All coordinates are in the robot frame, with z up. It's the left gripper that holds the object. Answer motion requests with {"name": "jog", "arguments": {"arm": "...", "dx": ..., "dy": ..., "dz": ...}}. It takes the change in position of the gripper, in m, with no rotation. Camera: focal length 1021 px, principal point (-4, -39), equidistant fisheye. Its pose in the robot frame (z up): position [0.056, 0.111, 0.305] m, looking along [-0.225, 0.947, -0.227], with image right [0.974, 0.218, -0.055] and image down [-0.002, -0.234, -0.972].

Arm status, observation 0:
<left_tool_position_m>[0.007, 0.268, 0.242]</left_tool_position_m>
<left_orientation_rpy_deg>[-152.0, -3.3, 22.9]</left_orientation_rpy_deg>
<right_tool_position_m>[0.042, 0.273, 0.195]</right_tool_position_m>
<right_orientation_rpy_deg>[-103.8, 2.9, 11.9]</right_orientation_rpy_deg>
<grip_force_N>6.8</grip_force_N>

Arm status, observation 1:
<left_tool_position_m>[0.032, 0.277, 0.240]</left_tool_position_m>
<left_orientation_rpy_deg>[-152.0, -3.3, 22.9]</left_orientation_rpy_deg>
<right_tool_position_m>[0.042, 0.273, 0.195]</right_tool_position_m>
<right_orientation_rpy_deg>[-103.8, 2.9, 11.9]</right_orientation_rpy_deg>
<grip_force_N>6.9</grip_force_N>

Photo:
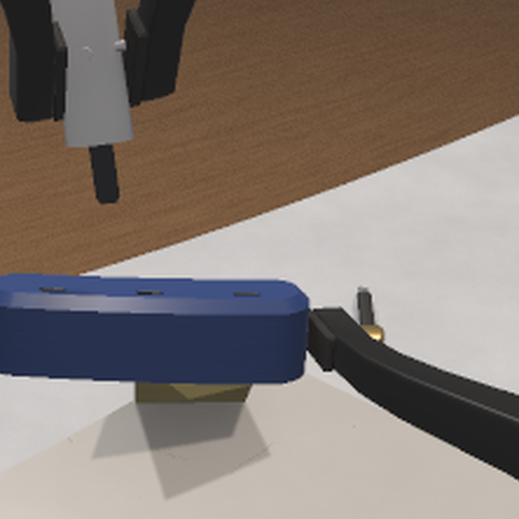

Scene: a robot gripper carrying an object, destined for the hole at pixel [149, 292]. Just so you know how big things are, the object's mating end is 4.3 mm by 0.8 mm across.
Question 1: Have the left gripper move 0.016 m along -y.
{"name": "jog", "arguments": {"arm": "left", "dx": 0.000, "dy": -0.016, "dz": 0.000}}
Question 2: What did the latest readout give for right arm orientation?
[-103.8, 2.9, 11.9]
